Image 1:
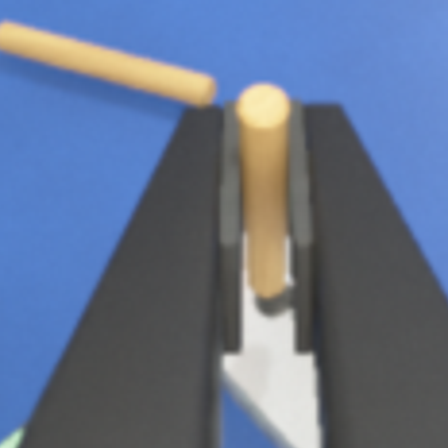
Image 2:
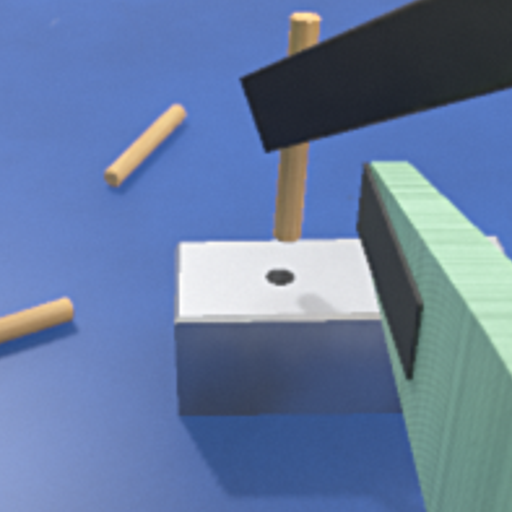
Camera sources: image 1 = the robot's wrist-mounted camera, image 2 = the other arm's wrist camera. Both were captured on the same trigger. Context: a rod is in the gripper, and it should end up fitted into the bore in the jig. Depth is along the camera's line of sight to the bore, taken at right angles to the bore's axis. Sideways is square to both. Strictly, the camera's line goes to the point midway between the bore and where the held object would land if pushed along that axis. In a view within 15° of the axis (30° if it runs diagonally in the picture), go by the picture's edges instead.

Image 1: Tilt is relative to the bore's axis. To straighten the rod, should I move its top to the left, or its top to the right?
Top to the left
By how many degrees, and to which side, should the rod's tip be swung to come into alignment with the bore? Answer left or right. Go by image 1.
10 degrees, right
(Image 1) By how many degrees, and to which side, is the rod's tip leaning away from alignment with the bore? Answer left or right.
10 degrees, left
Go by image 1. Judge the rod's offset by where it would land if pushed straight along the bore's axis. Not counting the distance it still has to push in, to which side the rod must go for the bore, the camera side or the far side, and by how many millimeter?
To the far side, 0.8 mm.
